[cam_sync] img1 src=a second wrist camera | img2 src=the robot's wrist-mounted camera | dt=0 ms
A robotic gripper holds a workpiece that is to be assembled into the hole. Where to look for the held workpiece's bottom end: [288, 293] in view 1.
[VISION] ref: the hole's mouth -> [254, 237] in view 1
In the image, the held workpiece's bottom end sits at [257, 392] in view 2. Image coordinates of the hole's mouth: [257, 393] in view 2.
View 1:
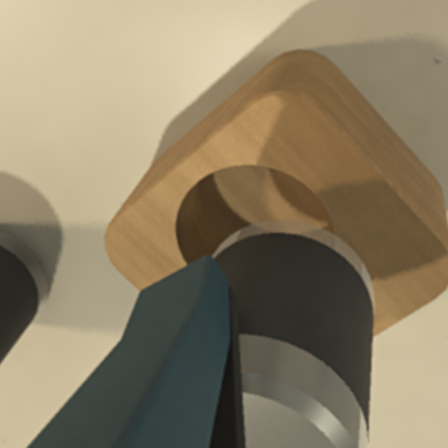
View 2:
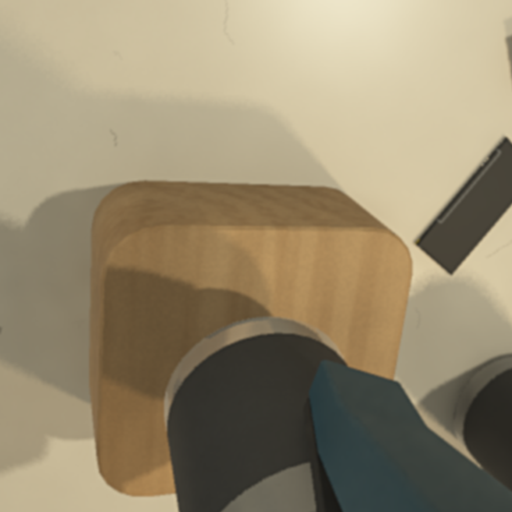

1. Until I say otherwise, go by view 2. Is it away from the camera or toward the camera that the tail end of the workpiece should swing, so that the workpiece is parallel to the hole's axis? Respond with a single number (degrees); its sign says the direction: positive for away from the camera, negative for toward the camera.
-2
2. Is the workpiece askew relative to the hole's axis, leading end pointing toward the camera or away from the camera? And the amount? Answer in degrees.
toward, 2 deg
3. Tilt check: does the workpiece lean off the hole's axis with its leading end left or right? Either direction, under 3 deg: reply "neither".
right
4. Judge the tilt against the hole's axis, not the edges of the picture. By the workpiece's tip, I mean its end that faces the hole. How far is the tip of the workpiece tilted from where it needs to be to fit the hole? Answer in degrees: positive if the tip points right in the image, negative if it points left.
+4°
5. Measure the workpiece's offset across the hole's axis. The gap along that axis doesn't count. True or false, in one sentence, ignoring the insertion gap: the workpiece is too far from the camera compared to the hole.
False, it is not too far from the camera.
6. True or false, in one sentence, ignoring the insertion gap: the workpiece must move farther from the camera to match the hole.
True, it must move farther from the camera.
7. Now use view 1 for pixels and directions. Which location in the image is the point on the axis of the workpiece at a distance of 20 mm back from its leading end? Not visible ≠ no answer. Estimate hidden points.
[275, 344]
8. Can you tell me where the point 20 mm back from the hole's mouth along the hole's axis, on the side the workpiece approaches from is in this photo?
[238, 284]
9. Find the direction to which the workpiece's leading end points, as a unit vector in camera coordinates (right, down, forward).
[0.13, -0.33, 0.93]
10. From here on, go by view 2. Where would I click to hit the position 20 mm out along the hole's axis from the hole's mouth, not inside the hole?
[280, 442]
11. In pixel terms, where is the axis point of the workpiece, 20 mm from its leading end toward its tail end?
[278, 453]
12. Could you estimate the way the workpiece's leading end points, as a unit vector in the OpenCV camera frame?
[-0.30, -0.42, 0.85]
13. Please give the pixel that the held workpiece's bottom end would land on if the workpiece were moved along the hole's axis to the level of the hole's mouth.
[239, 356]
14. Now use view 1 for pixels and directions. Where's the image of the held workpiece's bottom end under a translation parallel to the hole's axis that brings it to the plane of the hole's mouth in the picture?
[297, 255]
